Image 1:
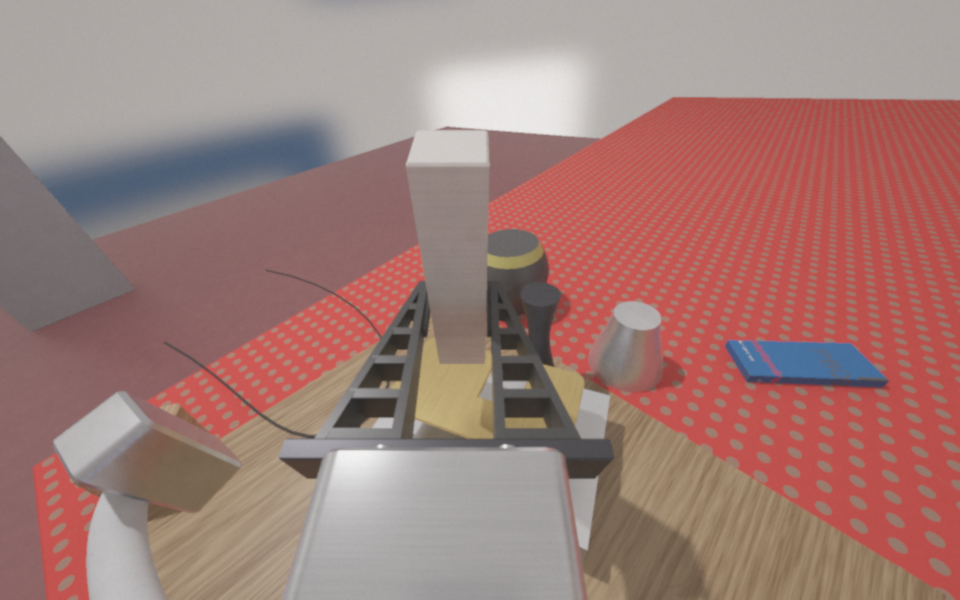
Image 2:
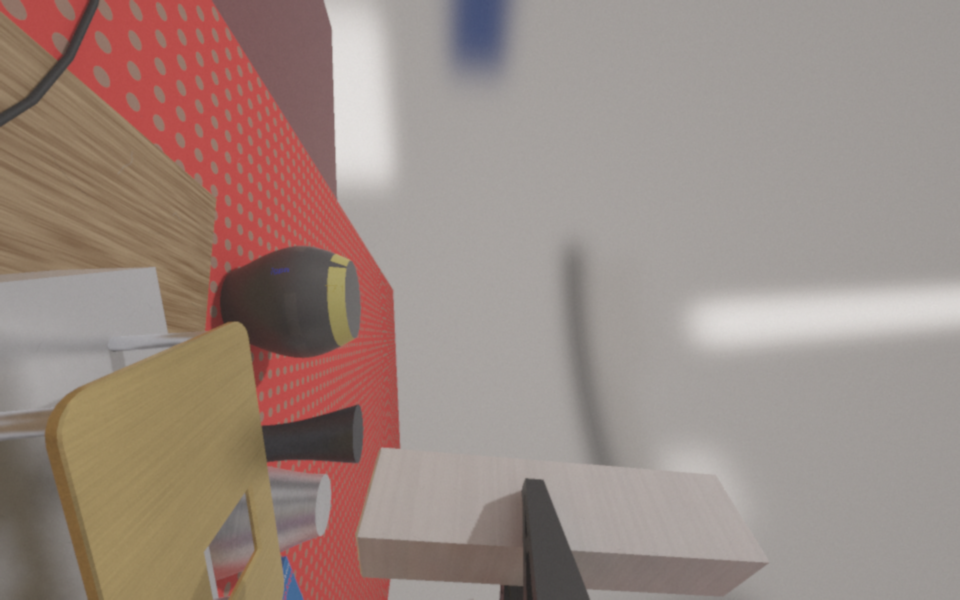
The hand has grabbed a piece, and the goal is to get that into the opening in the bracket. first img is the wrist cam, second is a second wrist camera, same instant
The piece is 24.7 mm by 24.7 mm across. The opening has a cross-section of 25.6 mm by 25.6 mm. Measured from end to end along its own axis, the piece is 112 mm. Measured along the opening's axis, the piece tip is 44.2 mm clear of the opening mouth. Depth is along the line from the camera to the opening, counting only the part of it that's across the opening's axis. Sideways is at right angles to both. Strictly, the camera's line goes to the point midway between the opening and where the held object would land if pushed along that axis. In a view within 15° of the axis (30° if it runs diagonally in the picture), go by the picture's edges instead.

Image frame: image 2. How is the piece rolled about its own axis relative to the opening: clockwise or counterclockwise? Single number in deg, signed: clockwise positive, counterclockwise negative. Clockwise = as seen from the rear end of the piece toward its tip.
-23
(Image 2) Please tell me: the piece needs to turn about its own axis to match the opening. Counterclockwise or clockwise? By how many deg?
clockwise, 23 deg
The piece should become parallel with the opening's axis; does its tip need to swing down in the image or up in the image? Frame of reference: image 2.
down
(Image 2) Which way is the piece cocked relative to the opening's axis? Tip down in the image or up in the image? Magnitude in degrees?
up, 11 deg
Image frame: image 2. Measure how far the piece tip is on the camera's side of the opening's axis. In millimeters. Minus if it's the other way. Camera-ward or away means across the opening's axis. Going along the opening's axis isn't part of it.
22
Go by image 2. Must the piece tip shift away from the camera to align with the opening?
yes
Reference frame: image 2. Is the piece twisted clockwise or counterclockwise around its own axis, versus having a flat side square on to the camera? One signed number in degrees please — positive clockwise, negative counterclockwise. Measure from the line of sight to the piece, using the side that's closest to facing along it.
25
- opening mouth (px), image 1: (504, 386)
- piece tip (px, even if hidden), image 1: (463, 345)
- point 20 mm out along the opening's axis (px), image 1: (502, 365)
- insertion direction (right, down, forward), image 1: [0.08, 0.79, 0.61]
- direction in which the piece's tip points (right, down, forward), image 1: [0.00, 0.67, 0.74]
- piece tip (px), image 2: (369, 509)
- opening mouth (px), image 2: (237, 550)
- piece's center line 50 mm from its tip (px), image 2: (533, 520)
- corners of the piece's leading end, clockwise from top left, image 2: (378, 451), (380, 491), (360, 572), (355, 534)
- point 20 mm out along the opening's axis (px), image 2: (303, 539)
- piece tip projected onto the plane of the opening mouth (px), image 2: (203, 535)
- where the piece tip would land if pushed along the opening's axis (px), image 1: (470, 393)
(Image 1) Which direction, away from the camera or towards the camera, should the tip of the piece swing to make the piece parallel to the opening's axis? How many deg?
towards, 10 deg
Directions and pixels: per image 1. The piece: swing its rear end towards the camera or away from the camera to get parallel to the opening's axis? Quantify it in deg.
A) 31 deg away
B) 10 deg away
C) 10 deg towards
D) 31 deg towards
B
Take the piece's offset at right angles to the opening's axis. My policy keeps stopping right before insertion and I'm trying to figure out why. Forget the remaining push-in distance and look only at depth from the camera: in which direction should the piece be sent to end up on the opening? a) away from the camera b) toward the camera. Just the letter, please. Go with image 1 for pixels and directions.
a
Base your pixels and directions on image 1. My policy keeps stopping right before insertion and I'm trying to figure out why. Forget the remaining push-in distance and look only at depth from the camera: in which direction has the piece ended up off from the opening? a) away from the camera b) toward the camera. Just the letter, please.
b
